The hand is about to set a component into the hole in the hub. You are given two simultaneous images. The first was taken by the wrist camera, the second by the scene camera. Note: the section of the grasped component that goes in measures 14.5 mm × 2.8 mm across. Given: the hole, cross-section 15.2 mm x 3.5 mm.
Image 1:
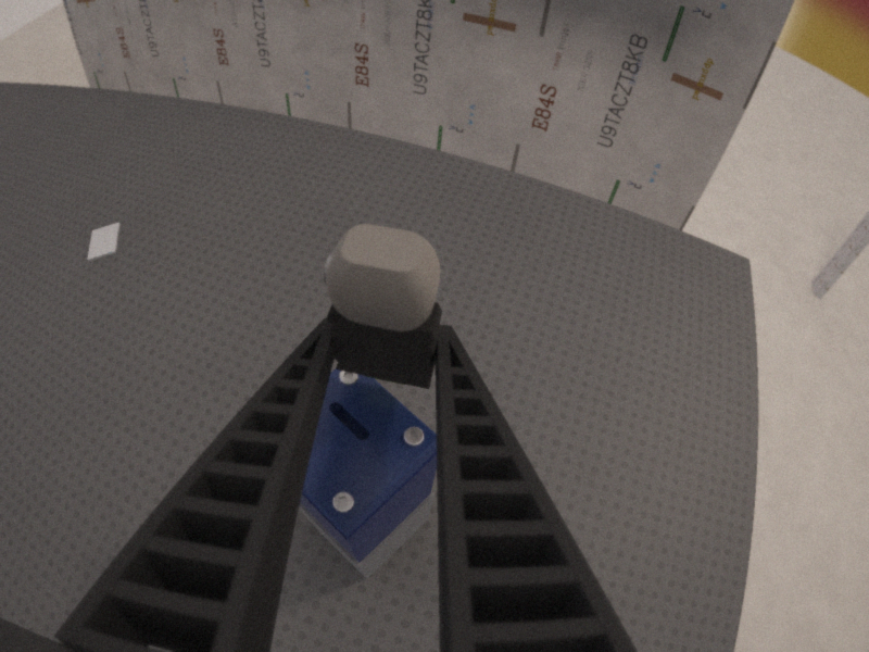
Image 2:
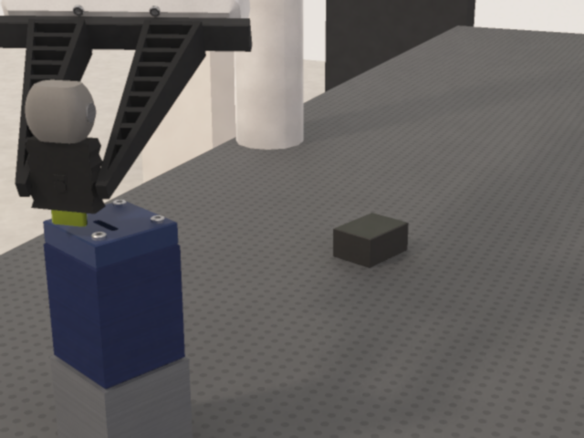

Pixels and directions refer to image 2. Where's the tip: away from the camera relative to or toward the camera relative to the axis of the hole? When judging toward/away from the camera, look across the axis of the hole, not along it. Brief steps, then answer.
Image 2: tip at (69, 224), hole at (105, 225)
Image 1: tip at (386, 376), hole at (348, 420)
Let g be the gap along the axis, d the offset away from image 2's camera, and s the offset to the right in image 2
s ≈ -13.4 mm
In image 2 it looks 1.3 mm out along the axis: 0.94 g + 0.34 d + 0.01 s = 1.3
In image 1 it looks 10.3 mm out along the axis: 0.41 g - 0.91 d - 0.03 s = 10.3
Solving: g = 4.7 mm, d = -8.8 mm
Answer: toward
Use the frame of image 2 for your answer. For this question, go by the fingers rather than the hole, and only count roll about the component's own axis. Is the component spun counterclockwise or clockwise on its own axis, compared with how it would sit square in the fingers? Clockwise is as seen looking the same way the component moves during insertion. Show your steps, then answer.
Across its tip, its midline runs from (53, 222) to (86, 226)
Square in the fingers, that would run from (52, 223) to (87, 224)
So it's rolled about 10° clockwise
Answer: clockwise
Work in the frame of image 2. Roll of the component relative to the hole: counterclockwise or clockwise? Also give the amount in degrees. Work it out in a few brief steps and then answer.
Across its tip, its midline runs from (53, 222) to (86, 226)
Matched to the hole, that would run from (60, 220) to (79, 228)
So it's rolled about 32° counterclockwise
Answer: counterclockwise, 32°
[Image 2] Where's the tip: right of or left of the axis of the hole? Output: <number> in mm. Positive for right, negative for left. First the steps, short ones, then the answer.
Tip at (69, 224), hole at (105, 225)
Gap along the axis ≈ 4.7 mm
Pushed straight in, it lands at (70, 235)
Its miss has a component of 35.4 px left
Scale that way ≈ 2.65 px/mm
Offset = 35.4 / 2.65 = 13.4 mm
Answer: -13.4
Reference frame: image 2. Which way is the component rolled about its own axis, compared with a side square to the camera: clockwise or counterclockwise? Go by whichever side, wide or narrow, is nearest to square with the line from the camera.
clockwise
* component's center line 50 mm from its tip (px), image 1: (383, 259)
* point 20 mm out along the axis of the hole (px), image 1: (342, 388)
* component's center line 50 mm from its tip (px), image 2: (59, 94)
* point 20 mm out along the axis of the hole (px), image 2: (102, 176)
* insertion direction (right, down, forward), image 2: [0.00, 0.94, 0.34]
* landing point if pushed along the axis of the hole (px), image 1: (386, 384)
